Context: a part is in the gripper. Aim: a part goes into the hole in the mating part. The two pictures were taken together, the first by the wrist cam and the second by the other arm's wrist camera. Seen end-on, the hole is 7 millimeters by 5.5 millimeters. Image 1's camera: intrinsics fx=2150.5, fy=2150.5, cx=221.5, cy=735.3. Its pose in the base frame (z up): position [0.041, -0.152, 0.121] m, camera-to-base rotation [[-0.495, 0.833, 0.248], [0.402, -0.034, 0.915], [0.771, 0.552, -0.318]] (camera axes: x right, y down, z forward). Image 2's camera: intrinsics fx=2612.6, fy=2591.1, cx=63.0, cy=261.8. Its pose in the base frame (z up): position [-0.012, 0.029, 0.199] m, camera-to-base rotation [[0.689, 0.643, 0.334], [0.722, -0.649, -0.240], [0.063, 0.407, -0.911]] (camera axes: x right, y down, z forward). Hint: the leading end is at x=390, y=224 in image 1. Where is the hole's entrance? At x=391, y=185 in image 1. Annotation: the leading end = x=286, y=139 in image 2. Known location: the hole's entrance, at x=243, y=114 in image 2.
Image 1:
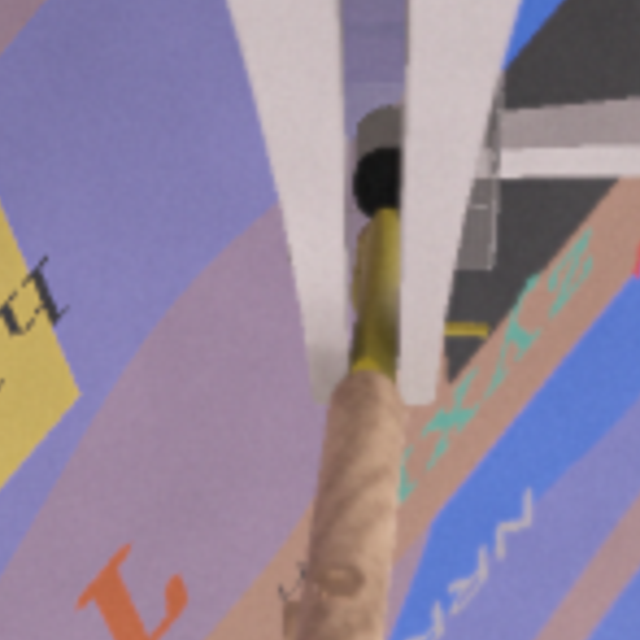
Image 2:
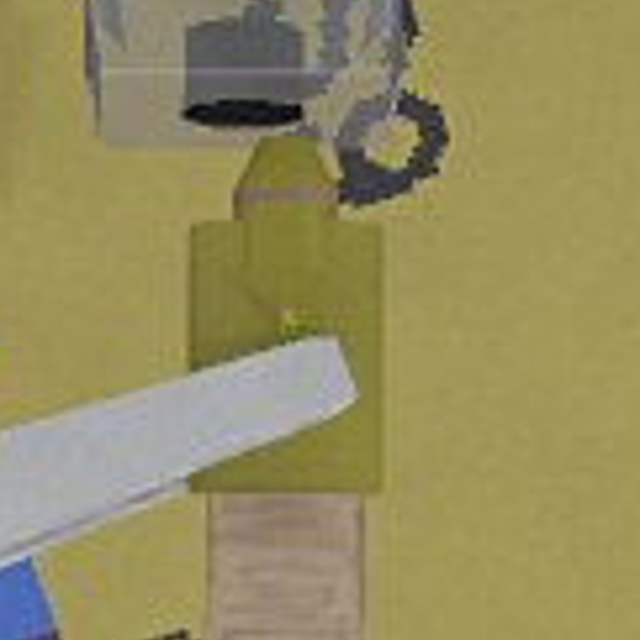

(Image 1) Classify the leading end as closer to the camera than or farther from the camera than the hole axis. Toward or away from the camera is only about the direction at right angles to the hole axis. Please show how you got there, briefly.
Image 1: leading end at x=390, y=224, hole at x=391, y=185
Image 2: leading end at x=286, y=139, hole at x=243, y=114
Let g be the gap along the axis, d the offset away from image 1's camera, and s the offset to the right in image 1
s ≈ -0.1 mm
In image 1 it looks 2.9 mm out along the axis: 0.63 g + 0.78 d = 2.9
In image 2 it looks 1.5 mm out along the axis: 0.96 g - 0.28 s = 1.5
Solving: g = 1.5 mm, d = 2.5 mm
Answer: Farther
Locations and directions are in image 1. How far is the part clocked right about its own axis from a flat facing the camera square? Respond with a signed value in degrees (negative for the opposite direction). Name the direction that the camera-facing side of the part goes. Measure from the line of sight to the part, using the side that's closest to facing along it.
-5
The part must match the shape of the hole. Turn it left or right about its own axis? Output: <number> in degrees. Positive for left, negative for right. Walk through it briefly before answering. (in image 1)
Across its leading end, its midline runs from x=375, y=223 to x=405, y=224
Matched to the hole, that would run from x=375, y=223 to x=405, y=224
So it's rolled about 0°
Answer: 0
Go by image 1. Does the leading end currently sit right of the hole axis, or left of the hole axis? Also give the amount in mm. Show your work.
Leading end at x=390, y=224, hole at x=391, y=185
Gap along the axis ≈ 1.5 mm
Pushed straight in, it lands at x=390, y=211
Its miss has a component of 0.9 px left
Scale that way ≈ 13.03 px/mm
Offset = 0.9 / 13.03 = 0.1 mm
Answer: Left, 0.1 mm
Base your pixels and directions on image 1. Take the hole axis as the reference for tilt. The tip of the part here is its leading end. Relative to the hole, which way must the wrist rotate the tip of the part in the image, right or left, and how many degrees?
Left, 5 degrees
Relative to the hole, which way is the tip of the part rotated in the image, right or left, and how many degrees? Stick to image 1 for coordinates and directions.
Right, 5 degrees
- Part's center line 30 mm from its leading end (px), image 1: x=355, y=509
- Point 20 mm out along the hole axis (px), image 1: x=392, y=366
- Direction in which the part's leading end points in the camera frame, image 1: [0.13, -0.80, 0.59]
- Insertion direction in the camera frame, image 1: [0.04, -0.80, 0.60]
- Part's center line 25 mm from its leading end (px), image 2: x=284, y=565
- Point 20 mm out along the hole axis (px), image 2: x=241, y=448
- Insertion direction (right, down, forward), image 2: [0.02, -0.97, 0.22]
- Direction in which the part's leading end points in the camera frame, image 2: [0.02, -0.99, 0.14]
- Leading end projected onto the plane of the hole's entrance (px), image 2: x=286, y=114
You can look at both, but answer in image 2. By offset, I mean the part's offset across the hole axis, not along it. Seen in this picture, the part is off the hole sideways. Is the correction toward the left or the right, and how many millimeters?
Toward the left, 2.5 mm
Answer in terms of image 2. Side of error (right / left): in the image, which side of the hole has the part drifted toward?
Right
